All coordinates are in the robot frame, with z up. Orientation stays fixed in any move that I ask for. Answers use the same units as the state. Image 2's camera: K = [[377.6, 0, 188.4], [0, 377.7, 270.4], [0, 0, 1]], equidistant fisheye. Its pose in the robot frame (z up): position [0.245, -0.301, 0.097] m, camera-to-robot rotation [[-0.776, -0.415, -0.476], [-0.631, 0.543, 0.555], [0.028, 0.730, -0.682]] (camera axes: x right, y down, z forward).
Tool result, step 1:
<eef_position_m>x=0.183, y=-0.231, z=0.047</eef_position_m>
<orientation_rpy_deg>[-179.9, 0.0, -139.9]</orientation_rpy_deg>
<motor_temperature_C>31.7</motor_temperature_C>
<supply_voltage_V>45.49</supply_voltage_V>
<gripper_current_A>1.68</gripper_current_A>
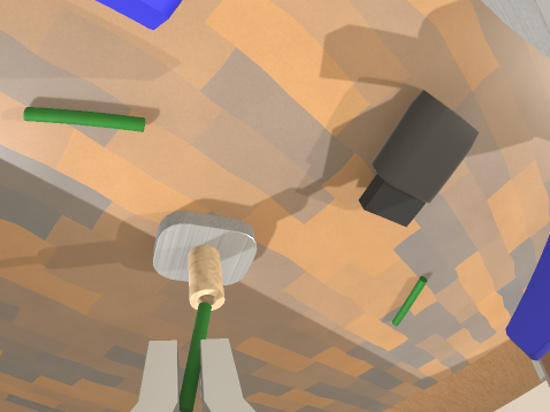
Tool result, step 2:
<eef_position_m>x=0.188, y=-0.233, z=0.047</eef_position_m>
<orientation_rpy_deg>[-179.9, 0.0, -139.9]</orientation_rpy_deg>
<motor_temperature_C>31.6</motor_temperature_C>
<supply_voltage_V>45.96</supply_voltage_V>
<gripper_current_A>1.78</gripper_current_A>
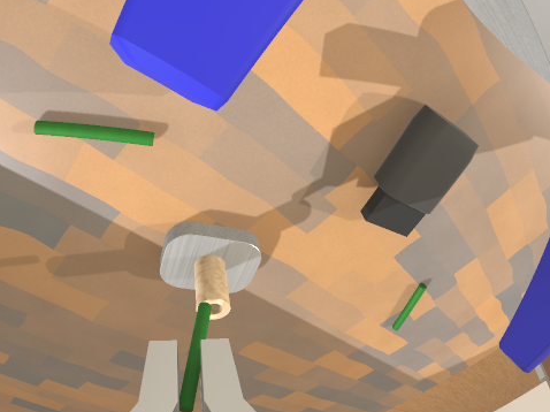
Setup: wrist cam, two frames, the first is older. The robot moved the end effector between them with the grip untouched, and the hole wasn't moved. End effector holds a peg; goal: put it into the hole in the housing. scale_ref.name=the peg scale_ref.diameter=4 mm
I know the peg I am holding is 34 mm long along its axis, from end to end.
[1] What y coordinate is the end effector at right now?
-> -0.233 m

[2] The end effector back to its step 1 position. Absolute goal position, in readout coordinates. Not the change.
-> x=0.183, y=-0.231, z=0.047
